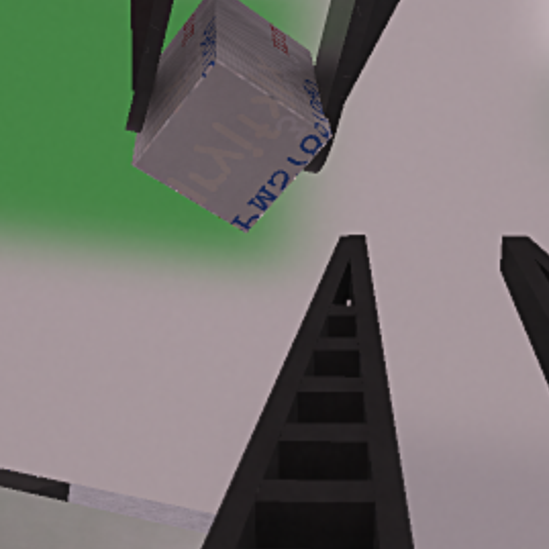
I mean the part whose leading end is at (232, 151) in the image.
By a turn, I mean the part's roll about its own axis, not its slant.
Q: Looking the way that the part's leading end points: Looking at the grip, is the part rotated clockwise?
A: No
